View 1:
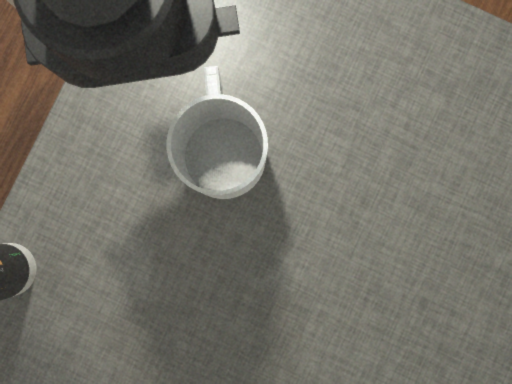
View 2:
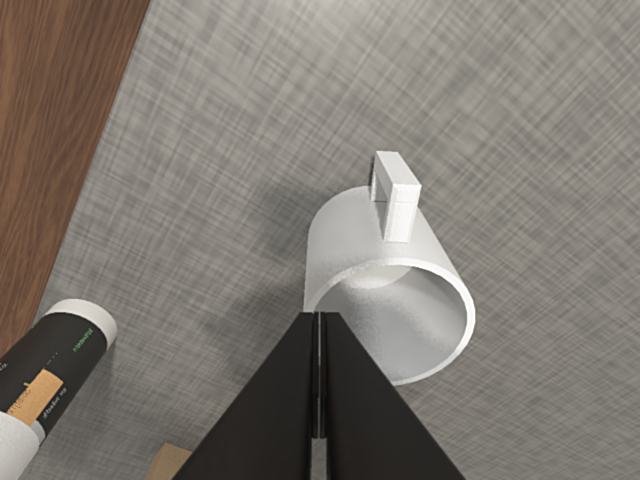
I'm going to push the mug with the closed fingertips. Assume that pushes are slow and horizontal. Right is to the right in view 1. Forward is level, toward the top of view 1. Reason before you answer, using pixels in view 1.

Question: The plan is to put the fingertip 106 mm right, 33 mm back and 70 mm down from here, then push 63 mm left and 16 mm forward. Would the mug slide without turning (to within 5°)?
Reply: Center of mass: [220, 145]
Path: [296, 130] to [221, 111]
Looking along the push, its line passes 24 mm right of the center of mass.
Pushing on the right turns it counterclockwise.
Answer: No
